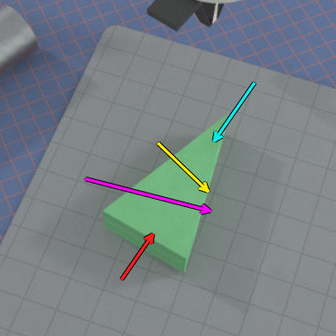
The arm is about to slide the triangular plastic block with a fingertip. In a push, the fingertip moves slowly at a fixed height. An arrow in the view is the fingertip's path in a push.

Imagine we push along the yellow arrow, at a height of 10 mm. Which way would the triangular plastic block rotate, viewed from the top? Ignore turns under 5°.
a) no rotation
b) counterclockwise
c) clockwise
c
